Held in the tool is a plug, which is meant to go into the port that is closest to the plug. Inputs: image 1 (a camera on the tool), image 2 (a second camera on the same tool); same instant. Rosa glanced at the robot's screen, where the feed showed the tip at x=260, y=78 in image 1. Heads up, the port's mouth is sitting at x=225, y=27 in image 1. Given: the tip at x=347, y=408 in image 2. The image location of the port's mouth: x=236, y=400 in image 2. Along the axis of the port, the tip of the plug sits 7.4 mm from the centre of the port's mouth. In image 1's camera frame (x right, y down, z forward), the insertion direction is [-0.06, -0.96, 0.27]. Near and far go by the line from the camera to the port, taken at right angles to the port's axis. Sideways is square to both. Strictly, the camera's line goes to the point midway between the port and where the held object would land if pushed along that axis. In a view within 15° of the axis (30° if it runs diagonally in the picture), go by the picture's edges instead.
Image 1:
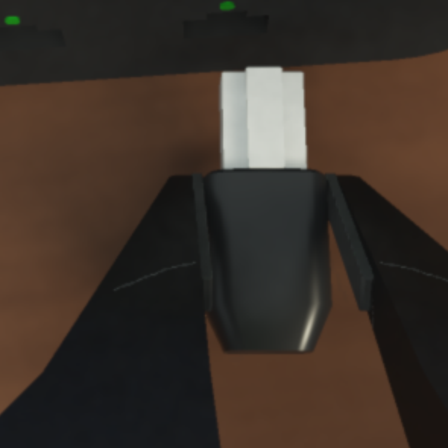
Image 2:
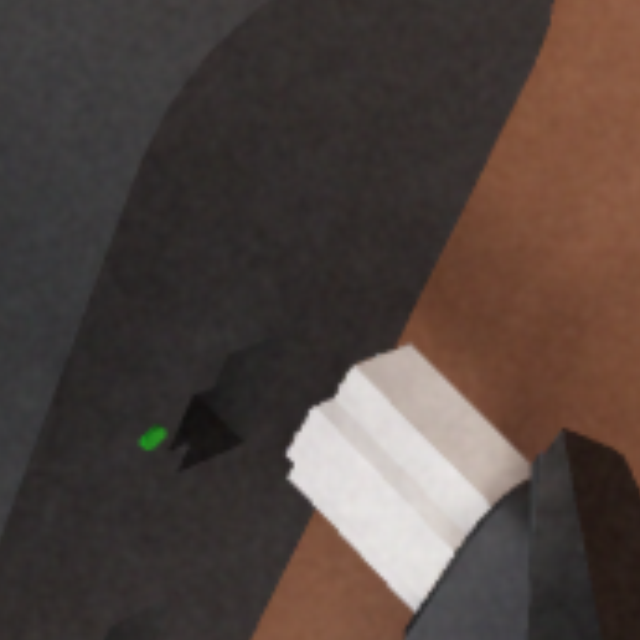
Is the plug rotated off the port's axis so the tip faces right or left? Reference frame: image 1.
right

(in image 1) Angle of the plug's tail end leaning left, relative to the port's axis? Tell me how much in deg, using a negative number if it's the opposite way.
3

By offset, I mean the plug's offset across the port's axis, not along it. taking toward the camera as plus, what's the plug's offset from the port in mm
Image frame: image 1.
-3.0 mm

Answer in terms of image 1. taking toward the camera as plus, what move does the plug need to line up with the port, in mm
+3.0 mm

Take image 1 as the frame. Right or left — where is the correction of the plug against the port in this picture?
Left

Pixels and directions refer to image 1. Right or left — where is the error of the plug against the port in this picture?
Right
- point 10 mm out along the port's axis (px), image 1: x=230, y=91
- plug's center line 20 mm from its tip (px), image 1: x=264, y=211
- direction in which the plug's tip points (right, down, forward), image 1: [0.00, -0.96, 0.27]
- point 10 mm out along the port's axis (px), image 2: x=325, y=486
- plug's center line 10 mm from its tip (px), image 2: x=437, y=501
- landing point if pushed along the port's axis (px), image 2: x=281, y=346
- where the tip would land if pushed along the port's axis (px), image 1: x=256, y=31

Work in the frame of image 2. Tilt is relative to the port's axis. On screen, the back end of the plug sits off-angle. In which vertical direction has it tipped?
Down
